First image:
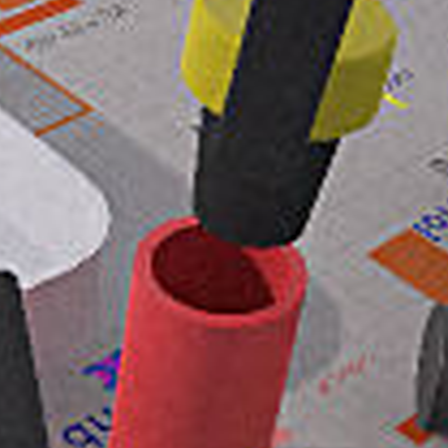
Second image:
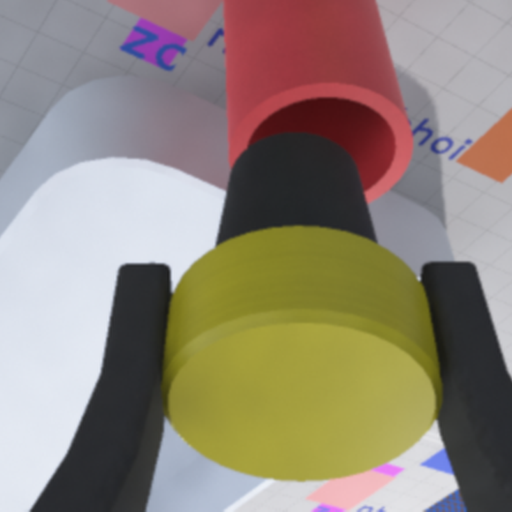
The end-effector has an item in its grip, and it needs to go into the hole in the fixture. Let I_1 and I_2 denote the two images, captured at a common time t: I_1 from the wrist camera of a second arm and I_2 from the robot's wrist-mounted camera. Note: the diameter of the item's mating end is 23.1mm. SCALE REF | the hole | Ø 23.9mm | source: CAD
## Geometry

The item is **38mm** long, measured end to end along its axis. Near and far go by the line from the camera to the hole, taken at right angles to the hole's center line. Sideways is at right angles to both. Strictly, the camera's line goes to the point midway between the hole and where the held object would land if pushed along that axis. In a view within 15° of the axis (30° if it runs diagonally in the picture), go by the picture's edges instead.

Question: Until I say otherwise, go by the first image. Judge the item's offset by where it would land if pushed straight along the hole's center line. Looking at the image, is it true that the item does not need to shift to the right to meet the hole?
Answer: Yes

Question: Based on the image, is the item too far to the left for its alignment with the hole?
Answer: No

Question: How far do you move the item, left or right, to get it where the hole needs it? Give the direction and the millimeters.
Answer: 3.0 mm left

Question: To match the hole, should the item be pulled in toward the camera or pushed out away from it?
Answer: Pulled in

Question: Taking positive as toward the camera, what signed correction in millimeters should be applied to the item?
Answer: +4.7 mm

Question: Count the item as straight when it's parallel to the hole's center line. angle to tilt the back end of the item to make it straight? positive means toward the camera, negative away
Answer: +3°

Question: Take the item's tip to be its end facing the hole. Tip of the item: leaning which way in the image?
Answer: Left

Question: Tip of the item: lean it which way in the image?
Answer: Right
